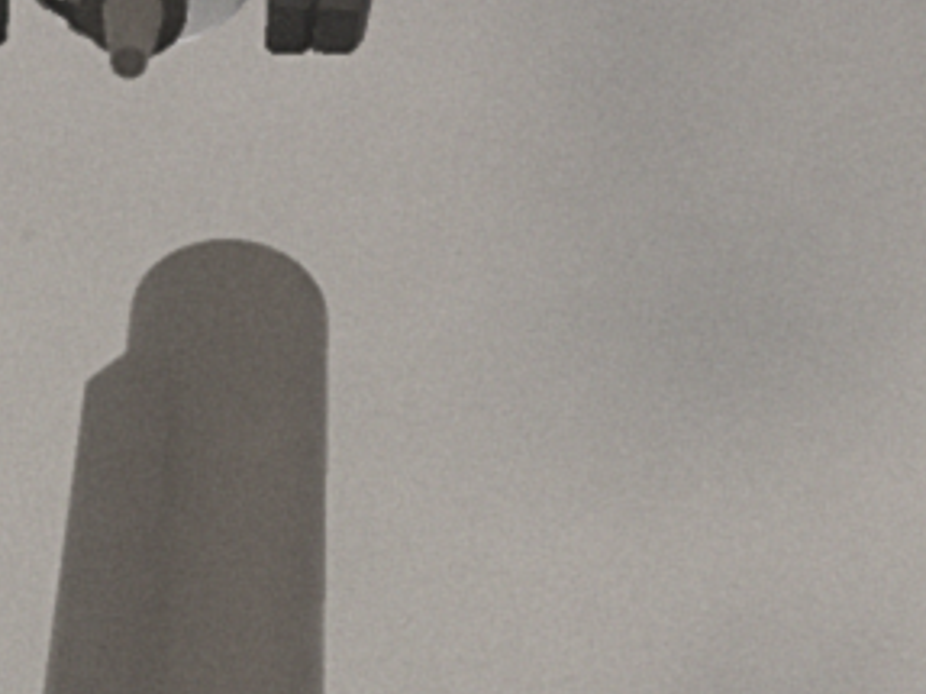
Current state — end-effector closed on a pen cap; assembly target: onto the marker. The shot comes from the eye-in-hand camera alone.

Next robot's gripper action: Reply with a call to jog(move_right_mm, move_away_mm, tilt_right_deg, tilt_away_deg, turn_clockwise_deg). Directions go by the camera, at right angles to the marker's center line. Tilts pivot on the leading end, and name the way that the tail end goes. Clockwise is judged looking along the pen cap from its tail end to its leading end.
jog(-5.4, -7.1, 2, 0, 0)
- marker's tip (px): (128,62)
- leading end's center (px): (229,318)
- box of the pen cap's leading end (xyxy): [130, 235, 328, 396]
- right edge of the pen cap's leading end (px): (328,324)
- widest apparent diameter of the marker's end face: 37 px
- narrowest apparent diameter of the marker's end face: 33 px
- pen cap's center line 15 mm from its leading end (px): (215,525)
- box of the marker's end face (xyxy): [110, 46, 147, 79]
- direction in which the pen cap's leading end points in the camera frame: [0.05, -0.66, 0.75]
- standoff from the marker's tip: 10.8 mm
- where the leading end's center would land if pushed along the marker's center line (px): (231,191)
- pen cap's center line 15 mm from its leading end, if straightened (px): (224,525)
